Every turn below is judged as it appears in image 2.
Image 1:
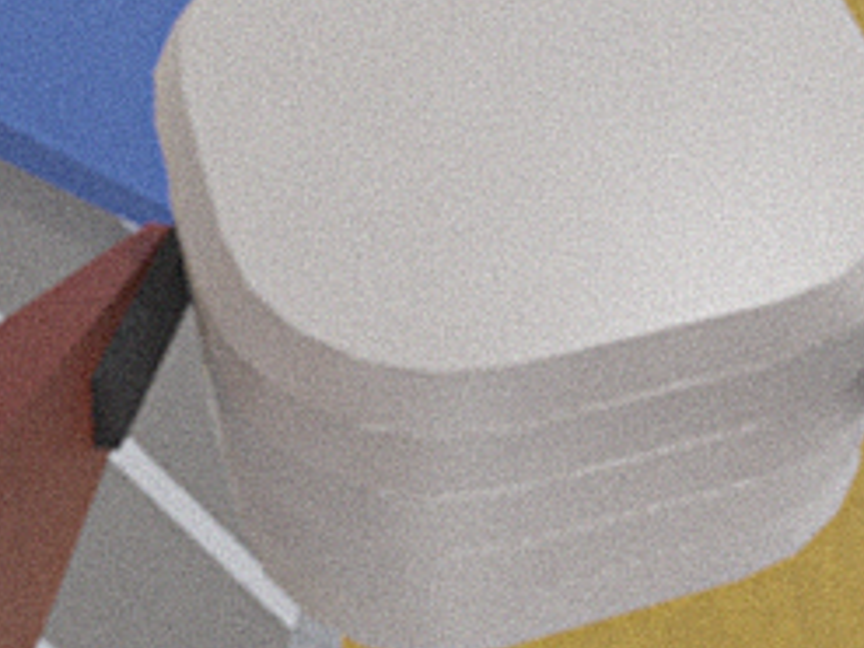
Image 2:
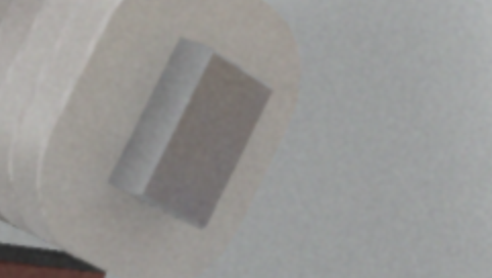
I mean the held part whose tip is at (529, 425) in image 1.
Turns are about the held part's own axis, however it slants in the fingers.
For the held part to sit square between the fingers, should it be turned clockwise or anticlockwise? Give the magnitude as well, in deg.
anticlockwise, 20.1°

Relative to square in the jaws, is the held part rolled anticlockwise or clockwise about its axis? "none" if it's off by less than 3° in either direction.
clockwise
